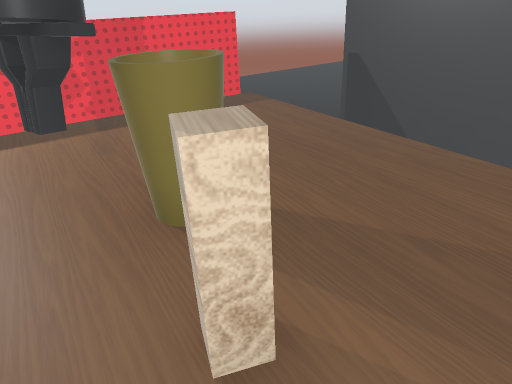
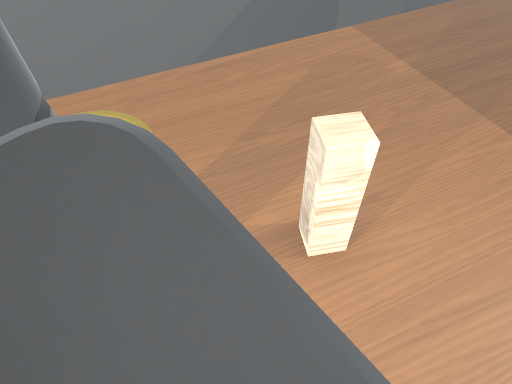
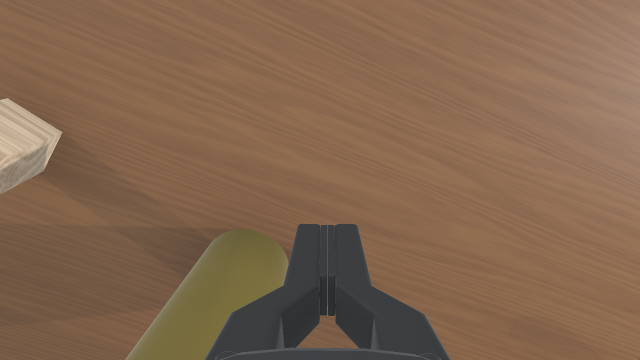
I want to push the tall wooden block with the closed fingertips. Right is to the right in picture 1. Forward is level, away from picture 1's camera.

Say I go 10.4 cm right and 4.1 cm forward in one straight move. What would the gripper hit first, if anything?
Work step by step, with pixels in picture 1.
Path of the gripper's tip: (45, 130) to (222, 105)
Height above the table: 7.2 cm to 7.2 cm
After 2.1 cm, a finger hits the cup at (109, 61).
Answer: The cup
